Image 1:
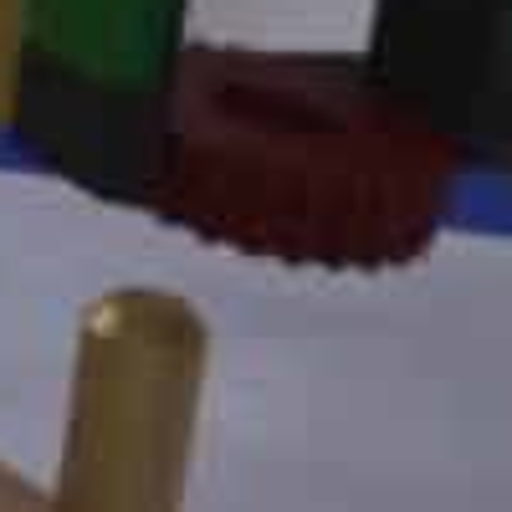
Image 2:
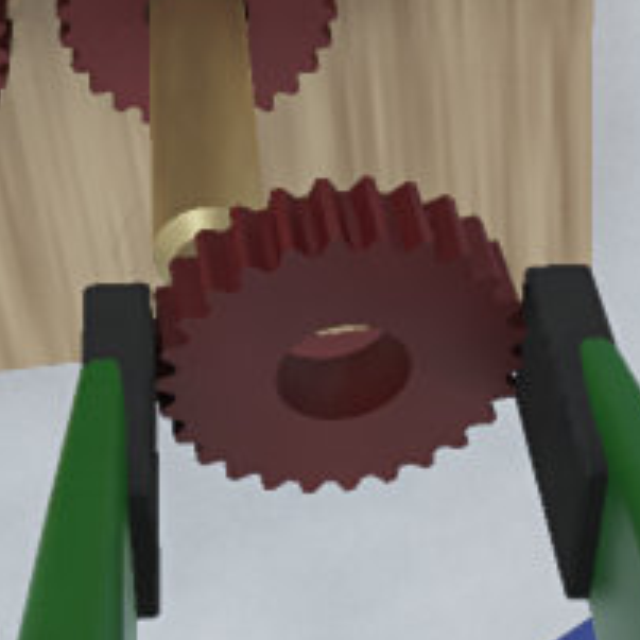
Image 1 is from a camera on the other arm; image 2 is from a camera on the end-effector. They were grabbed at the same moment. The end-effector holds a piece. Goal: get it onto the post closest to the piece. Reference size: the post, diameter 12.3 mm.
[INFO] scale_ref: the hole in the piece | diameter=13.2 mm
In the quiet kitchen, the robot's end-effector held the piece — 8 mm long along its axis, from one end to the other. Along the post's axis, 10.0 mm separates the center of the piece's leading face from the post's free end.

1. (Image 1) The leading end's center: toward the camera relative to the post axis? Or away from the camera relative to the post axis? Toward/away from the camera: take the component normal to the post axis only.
away

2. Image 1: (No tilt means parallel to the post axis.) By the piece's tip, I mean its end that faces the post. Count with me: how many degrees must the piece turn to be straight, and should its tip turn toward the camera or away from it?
2 degrees, toward the camera.

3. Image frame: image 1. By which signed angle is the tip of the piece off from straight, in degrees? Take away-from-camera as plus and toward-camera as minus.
+2°

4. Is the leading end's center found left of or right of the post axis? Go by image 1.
right

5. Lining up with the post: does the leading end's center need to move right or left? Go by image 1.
left

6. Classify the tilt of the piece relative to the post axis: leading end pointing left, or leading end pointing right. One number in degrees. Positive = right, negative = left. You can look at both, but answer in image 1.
-7

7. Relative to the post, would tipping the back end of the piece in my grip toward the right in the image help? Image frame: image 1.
No

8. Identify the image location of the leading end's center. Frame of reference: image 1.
(251, 189)

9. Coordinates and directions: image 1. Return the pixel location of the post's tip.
(149, 303)

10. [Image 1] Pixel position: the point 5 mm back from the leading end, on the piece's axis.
(265, 142)

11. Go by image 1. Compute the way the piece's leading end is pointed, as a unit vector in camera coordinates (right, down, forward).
[-0.24, 0.88, 0.40]

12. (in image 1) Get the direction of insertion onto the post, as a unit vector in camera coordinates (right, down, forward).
[-0.13, 0.92, 0.38]

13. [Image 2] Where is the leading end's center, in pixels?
(329, 312)

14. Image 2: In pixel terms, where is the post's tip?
(211, 266)

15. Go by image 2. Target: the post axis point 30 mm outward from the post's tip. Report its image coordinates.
(223, 475)

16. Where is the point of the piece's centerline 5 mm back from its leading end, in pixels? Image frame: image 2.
(338, 349)

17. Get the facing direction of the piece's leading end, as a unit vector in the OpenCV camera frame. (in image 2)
[-0.11, -0.66, 0.74]

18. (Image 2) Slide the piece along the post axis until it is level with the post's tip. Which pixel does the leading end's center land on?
(321, 249)

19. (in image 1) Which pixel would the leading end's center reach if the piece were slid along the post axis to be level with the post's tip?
(235, 286)
